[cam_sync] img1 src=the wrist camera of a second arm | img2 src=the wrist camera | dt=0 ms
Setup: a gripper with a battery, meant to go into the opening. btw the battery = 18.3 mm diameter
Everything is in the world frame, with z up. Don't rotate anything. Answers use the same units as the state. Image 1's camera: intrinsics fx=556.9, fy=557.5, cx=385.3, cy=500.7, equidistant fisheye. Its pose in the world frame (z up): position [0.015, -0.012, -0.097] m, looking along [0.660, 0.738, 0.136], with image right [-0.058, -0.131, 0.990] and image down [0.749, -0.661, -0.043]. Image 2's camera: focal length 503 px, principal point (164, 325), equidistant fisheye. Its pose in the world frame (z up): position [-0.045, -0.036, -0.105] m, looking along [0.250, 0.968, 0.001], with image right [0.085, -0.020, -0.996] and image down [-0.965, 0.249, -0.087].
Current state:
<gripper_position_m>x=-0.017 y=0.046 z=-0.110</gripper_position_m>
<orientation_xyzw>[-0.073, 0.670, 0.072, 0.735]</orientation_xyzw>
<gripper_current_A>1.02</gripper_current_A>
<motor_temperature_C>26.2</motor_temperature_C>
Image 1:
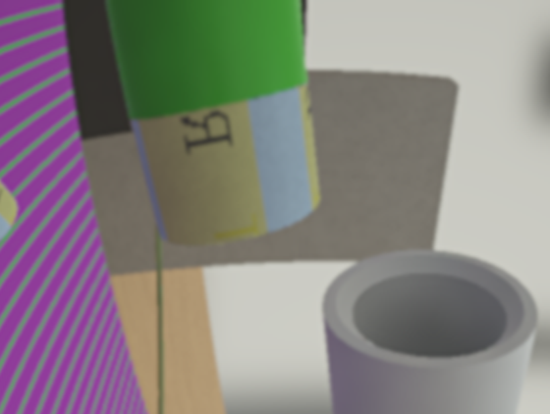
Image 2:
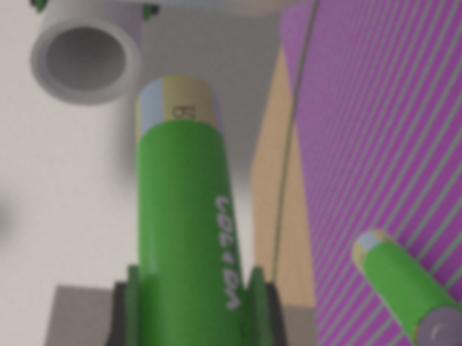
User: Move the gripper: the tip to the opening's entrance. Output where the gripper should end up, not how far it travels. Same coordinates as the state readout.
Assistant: x=-0.006 y=0.045 z=-0.087
